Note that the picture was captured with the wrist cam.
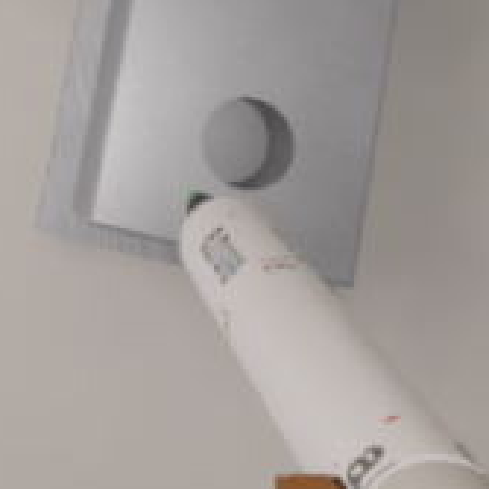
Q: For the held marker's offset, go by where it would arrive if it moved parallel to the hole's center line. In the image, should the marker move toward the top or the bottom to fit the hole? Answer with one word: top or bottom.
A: top

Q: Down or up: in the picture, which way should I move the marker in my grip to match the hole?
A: up

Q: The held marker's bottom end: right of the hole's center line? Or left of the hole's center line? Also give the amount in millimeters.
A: 10.5 mm left

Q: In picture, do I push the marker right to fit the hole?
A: Yes

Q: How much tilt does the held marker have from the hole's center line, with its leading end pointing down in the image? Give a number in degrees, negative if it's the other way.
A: -9

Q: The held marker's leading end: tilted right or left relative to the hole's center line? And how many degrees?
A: 1° left

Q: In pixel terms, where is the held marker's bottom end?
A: (192, 194)

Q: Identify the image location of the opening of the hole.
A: (247, 143)

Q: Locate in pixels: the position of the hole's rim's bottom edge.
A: (250, 190)

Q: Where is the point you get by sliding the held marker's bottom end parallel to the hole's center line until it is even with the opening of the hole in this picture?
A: (188, 192)
